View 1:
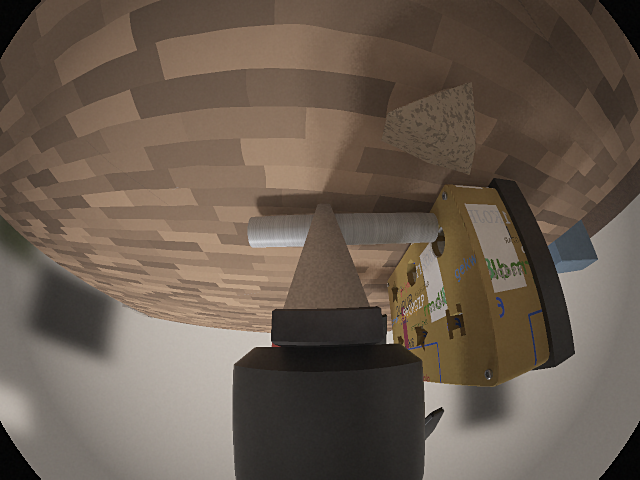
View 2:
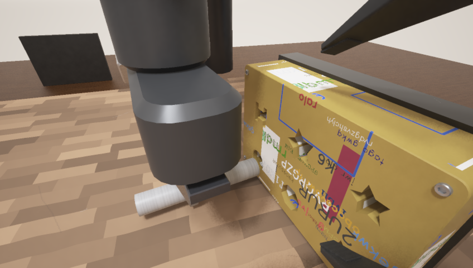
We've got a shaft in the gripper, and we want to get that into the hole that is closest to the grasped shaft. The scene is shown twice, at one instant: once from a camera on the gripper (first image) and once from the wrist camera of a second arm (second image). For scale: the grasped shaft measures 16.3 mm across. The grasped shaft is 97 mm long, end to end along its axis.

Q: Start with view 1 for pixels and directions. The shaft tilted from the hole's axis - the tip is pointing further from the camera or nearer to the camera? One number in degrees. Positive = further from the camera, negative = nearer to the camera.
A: 0
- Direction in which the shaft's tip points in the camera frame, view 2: [0.90, -0.23, 0.36]
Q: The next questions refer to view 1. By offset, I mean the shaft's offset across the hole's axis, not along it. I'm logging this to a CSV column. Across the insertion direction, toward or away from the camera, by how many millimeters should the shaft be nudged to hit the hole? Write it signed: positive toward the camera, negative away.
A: 3.1
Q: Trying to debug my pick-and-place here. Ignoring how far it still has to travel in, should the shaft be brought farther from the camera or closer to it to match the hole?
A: Closer
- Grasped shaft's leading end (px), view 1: [431, 227]
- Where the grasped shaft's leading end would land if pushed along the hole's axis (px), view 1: [433, 227]
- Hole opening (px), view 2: [257, 160]
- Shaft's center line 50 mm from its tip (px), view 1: [342, 229]
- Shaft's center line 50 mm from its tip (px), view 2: [200, 184]
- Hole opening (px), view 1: [436, 240]
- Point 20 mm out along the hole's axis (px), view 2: [236, 166]
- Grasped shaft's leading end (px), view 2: [254, 166]
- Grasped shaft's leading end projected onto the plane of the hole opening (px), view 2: [256, 166]
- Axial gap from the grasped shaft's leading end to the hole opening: 1.4 mm
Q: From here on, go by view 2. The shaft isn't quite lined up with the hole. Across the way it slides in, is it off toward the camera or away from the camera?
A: away
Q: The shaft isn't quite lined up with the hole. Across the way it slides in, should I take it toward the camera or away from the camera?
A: toward
